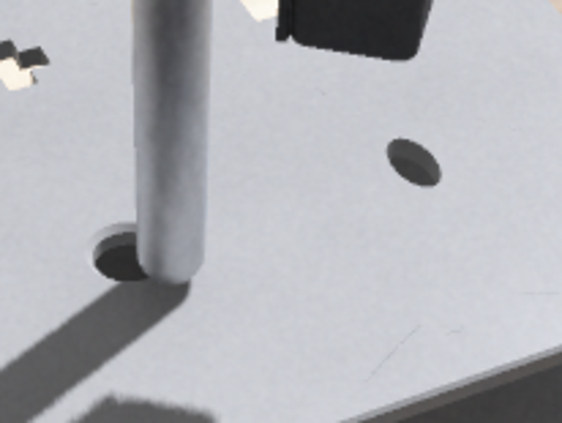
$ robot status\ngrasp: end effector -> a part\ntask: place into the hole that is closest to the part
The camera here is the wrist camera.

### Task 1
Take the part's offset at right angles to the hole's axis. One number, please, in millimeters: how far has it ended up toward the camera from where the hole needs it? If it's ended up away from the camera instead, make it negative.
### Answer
+3.6 mm

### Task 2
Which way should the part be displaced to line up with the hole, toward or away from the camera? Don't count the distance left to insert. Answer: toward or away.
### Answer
away

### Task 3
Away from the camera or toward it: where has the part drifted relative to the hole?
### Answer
Toward it

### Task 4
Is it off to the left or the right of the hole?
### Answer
right
